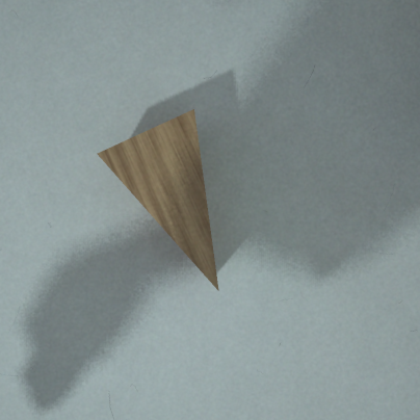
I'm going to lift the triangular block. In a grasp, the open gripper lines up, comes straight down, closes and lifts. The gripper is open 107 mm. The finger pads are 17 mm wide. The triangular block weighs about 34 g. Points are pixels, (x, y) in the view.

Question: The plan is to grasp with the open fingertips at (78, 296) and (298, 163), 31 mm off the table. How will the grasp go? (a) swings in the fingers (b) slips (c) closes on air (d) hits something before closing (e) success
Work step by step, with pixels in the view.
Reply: Way in: clear.
The fingers overlap it by 6 mm from their tips.
Width at the pads: 21 mm
Once gripped, the pads press on it about 15° from head-on.
Weight: about 34 g
Center of mass: (173, 186), 19 mm horizontally from the middle of where it's gripped
The pads can hold that.
Answer: e
